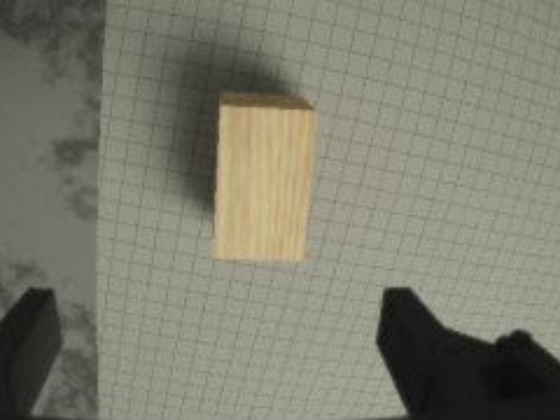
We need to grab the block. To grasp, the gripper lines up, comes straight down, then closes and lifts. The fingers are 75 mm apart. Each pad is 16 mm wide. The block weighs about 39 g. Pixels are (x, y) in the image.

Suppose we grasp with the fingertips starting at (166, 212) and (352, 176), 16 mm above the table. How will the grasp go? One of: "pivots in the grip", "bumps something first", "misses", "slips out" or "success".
success
